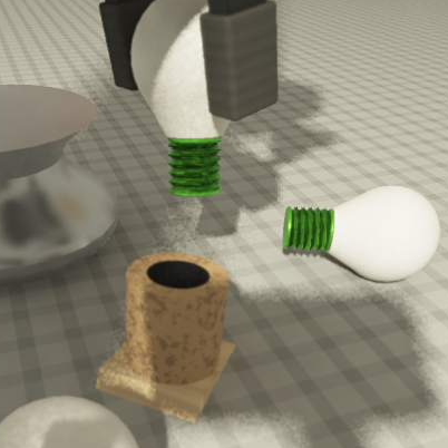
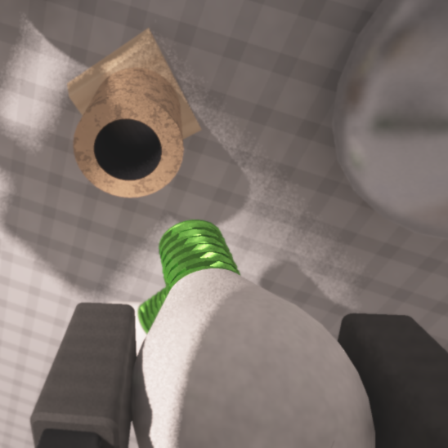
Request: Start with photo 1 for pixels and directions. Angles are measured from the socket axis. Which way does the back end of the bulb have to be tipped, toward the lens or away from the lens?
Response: Toward the lens
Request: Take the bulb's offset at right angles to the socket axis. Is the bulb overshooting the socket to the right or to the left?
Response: right
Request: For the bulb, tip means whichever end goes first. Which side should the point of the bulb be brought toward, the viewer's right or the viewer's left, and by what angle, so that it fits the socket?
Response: The viewer's left, 5.4°
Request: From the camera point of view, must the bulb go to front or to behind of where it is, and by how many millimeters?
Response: To front, 20.0 mm
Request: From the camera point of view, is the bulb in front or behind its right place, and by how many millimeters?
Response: Behind, 20.0 mm
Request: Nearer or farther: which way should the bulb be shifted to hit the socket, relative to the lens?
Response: Nearer
